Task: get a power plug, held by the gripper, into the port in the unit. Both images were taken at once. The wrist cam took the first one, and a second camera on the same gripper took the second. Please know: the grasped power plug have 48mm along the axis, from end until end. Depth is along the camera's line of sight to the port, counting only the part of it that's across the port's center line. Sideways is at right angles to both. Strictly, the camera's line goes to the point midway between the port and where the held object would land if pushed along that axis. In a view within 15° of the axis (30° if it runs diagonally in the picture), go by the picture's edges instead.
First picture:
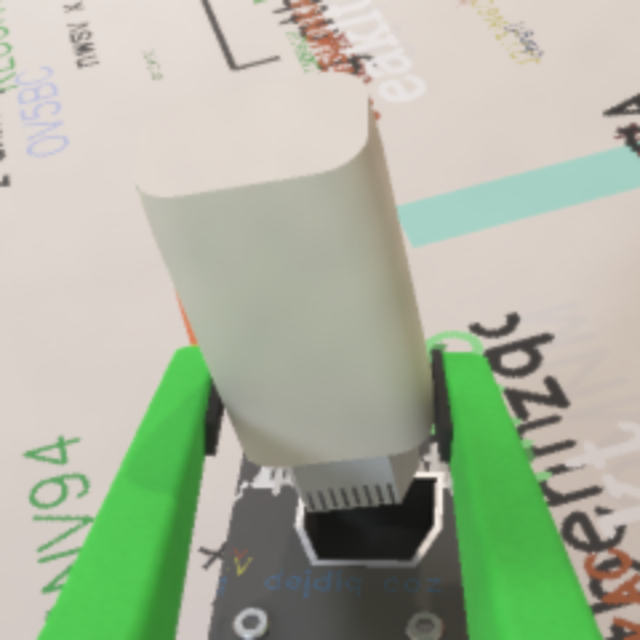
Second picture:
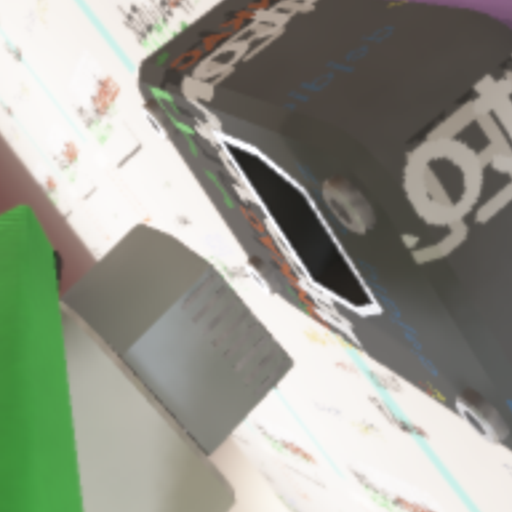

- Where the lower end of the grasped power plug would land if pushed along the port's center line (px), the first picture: (361, 511)
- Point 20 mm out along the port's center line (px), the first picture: (351, 402)
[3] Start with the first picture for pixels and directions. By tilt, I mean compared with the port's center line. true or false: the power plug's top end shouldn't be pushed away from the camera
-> false
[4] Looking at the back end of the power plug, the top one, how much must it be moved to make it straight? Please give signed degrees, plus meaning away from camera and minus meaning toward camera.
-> +3°
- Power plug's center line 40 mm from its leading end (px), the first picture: (273, 205)
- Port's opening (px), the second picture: (301, 228)
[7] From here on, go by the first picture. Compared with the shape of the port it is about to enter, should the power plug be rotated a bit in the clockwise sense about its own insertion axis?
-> Yes
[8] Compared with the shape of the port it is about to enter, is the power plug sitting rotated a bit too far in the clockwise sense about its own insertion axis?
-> No
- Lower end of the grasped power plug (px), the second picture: (223, 298)
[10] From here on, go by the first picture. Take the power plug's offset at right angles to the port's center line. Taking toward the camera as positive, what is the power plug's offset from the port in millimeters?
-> -1.1 mm
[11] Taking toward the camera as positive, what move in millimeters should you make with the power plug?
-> 1.1 mm
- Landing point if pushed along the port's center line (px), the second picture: (302, 234)
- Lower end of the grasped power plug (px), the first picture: (354, 466)
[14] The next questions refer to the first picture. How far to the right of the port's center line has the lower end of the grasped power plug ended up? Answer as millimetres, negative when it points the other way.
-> -0.7
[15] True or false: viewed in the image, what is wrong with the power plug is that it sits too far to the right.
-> False
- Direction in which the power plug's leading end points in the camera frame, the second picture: [0.71, -0.66, 0.26]
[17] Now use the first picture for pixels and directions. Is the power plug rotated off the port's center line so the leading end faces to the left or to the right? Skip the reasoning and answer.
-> Right
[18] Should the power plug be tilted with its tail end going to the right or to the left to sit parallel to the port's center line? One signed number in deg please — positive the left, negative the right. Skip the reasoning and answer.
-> -6
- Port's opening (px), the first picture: (368, 517)
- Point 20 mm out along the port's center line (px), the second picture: (107, 387)
